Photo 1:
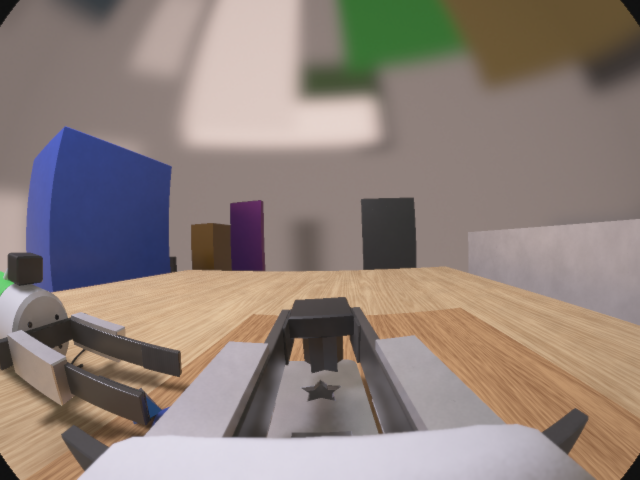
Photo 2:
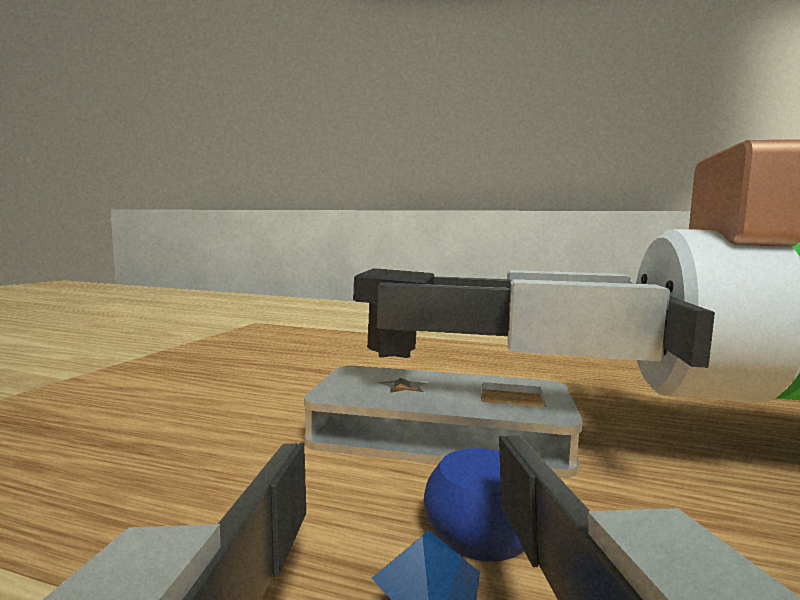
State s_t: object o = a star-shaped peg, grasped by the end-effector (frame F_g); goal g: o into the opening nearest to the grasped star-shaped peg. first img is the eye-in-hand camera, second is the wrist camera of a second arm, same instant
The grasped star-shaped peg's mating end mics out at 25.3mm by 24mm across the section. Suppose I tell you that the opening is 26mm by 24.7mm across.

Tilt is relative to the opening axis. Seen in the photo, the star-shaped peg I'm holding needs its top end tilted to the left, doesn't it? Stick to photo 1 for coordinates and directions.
No
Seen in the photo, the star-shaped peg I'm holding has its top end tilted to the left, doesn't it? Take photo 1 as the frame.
Yes
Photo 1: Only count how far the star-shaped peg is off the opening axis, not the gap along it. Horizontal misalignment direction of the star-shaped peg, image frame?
right
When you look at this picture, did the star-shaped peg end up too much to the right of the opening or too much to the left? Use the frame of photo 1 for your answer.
right
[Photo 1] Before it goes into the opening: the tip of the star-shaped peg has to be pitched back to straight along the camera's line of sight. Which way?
Toward the lens
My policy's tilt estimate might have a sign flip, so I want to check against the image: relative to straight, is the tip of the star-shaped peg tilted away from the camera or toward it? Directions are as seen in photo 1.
The tip is tilted away from the camera.
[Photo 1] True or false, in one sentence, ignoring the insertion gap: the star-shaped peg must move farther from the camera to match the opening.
False, it must not move farther from the camera.
